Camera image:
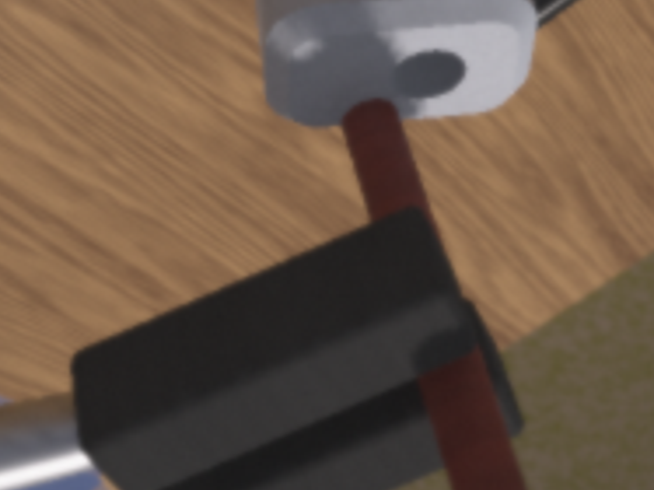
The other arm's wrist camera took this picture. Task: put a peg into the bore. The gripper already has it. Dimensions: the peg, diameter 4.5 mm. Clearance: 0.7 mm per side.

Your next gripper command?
Swing the peg's tail end 7° left, pivoting on its leading end. Shift the peg 0.005 m right and 0.003 m toward the camera. Then slide it straight in.
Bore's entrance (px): (428, 74)
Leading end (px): (369, 118)
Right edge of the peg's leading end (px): (397, 110)
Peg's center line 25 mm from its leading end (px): (468, 425)
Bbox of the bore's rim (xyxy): [390, 49, 466, 99]
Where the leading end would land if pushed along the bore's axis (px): (368, 113)
